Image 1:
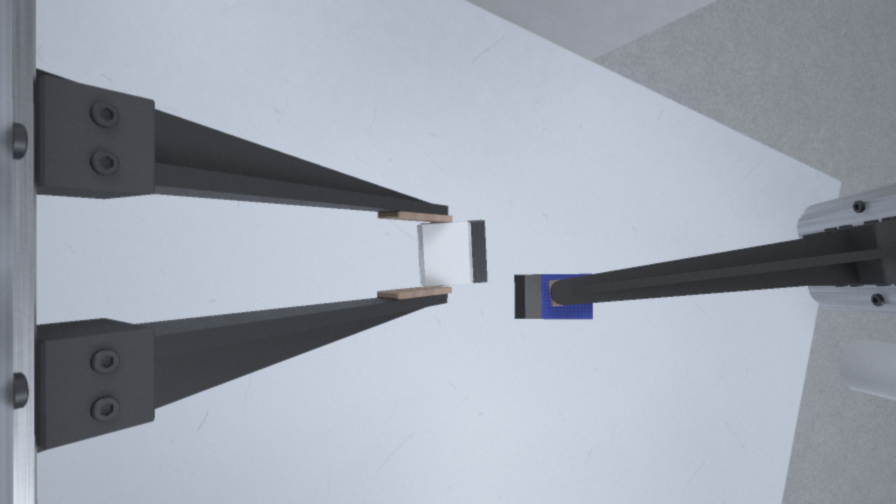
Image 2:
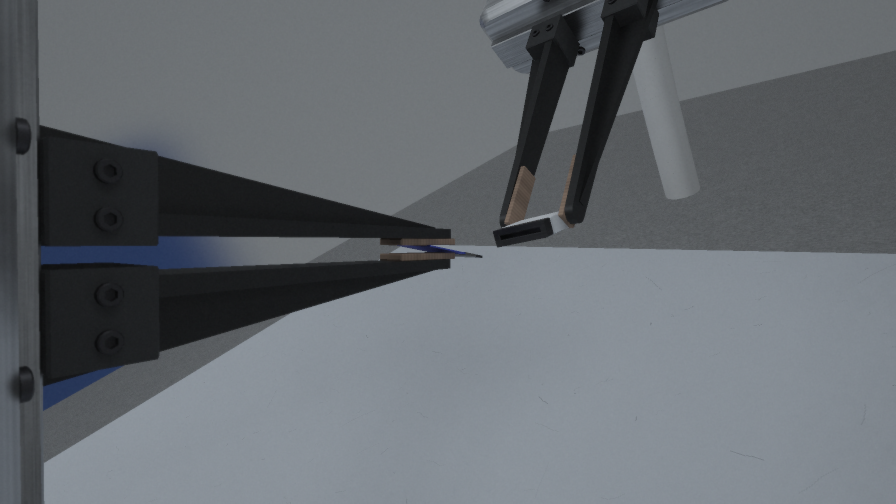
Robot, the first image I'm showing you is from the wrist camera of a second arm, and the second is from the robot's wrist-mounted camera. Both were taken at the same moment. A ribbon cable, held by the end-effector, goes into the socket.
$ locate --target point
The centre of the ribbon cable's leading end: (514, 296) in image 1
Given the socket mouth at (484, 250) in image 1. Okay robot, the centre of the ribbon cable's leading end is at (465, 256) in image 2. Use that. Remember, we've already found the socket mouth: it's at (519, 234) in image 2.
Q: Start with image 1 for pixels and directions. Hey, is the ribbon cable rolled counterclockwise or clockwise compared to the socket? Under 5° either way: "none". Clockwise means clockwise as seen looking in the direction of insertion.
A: clockwise
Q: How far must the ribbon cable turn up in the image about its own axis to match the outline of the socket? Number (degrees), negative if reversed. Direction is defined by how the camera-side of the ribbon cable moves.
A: -11
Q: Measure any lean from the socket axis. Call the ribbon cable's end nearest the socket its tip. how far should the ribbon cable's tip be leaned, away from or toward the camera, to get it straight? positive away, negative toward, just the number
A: -21°
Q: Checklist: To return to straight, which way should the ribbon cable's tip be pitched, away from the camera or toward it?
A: The tip should be pitched 21° toward the camera.
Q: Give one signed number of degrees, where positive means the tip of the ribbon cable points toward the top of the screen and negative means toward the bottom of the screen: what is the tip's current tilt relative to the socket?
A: 4
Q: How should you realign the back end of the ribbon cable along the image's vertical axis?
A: Tilt it up
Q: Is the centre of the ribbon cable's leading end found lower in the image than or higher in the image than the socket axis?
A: lower
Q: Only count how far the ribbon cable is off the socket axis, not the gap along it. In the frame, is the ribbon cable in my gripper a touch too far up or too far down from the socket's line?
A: down
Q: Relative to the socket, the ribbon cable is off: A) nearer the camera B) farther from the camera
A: B
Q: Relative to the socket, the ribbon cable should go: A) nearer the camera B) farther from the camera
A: A
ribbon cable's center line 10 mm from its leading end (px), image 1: (541, 296)
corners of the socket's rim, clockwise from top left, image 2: (499, 236), (539, 227), (540, 231), (500, 240)
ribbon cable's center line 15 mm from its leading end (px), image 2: (438, 250)
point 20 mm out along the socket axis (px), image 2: (491, 246)
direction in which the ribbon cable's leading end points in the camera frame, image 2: [0.66, 0.14, 0.74]
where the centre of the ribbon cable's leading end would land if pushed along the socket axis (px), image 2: (481, 249)
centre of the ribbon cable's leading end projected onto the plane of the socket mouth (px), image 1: (484, 299)
